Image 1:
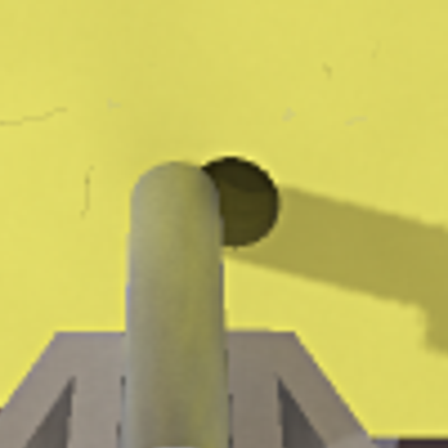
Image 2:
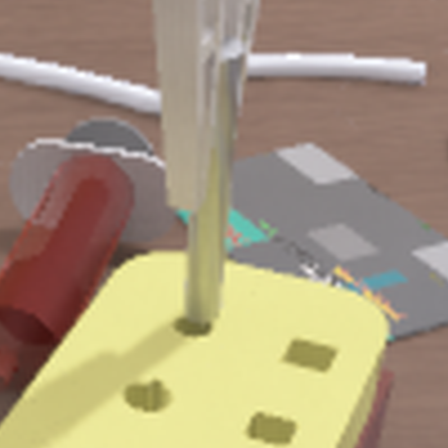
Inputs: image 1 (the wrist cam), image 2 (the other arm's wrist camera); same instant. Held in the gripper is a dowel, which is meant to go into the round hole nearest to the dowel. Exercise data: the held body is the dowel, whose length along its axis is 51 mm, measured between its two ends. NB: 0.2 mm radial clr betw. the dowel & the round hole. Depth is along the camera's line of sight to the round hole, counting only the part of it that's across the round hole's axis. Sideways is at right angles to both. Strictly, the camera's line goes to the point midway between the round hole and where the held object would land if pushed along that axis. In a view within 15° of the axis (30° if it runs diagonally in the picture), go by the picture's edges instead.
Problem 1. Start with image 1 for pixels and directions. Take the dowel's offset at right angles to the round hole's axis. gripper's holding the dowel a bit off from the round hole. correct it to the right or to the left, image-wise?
to the right
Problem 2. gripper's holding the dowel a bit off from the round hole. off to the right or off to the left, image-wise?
to the left
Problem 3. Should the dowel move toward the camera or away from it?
toward
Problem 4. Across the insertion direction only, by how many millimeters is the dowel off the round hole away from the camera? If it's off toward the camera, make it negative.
+1.6 mm
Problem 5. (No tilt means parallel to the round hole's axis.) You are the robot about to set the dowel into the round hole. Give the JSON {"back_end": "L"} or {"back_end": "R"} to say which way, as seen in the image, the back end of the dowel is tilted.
{"back_end": "R"}
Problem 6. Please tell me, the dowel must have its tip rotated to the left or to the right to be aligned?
To the right.
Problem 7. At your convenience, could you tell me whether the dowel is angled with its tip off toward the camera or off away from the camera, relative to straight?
Away
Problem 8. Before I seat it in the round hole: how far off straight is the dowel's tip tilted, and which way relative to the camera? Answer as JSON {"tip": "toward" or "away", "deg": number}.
{"tip": "away", "deg": 3}
